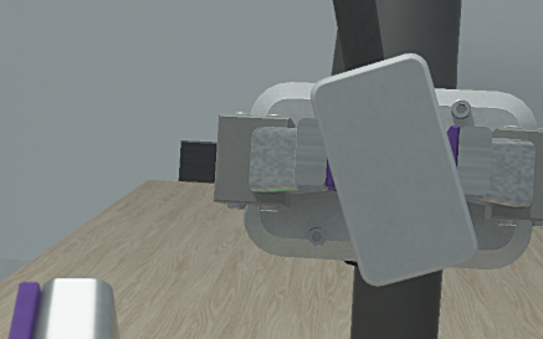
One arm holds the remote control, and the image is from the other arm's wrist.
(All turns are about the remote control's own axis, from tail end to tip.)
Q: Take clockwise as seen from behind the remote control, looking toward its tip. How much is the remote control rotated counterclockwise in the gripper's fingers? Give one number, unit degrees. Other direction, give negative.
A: -19.3
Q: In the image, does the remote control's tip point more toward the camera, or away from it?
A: Toward
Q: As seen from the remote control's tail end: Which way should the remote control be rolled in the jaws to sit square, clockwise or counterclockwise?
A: Counterclockwise
